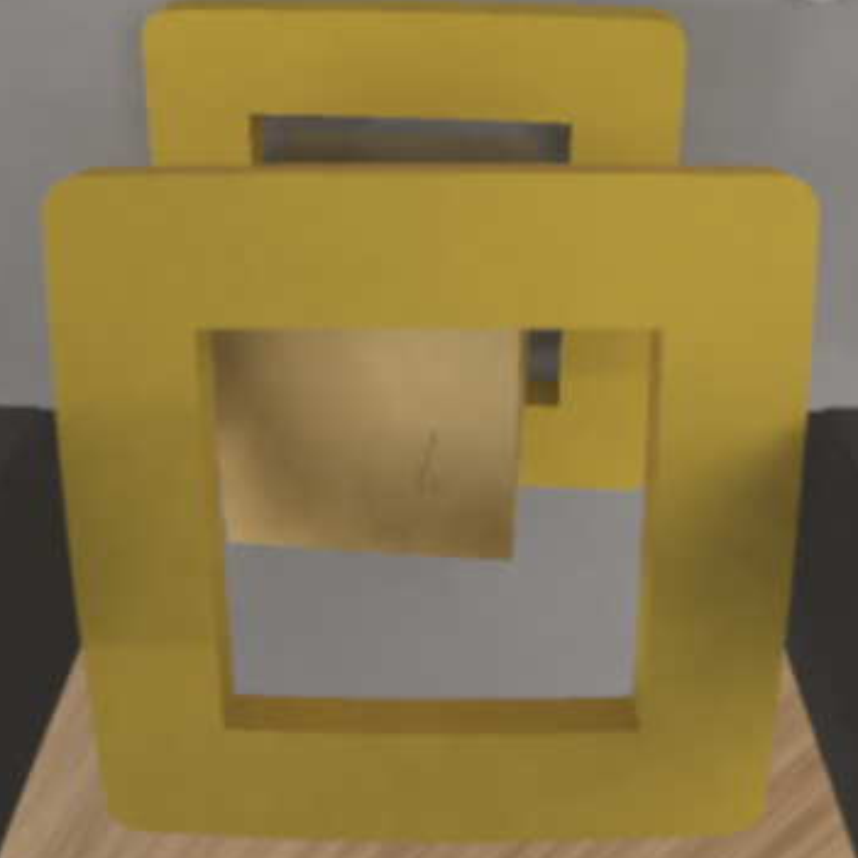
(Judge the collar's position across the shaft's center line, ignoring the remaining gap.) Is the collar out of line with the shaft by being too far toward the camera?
No

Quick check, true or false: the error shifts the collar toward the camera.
False

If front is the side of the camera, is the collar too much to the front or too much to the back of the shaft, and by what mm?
Too much to the back, 1 mm.

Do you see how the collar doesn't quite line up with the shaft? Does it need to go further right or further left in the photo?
It needs to go further left.

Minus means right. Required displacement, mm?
7 mm

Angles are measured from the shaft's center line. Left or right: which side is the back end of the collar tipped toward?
Right

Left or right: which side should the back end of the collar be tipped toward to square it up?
Left

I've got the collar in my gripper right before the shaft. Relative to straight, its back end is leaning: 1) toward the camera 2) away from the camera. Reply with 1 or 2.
1

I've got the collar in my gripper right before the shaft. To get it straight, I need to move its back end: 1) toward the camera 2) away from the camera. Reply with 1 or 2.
2
